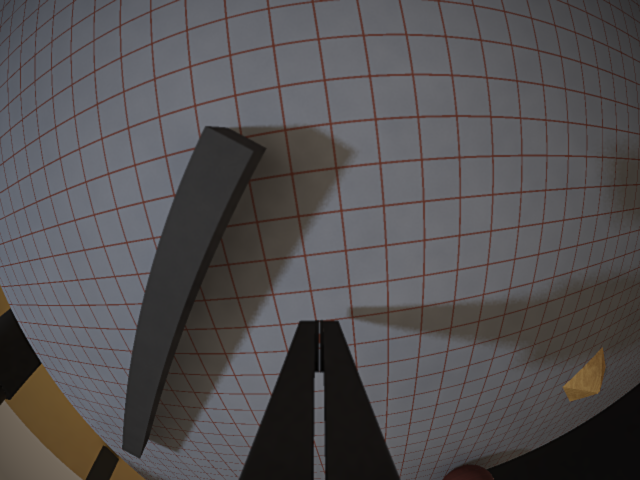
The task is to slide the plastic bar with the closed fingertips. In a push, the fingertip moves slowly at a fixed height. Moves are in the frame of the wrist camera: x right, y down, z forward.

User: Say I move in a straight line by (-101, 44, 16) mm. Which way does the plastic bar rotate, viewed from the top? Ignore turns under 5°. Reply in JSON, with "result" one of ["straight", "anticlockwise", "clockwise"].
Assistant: {"result": "straight"}

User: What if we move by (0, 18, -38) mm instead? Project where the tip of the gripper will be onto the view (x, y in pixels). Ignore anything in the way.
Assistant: (318, 420)

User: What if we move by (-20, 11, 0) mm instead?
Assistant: (270, 349)

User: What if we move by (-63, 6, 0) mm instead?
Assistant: (173, 329)
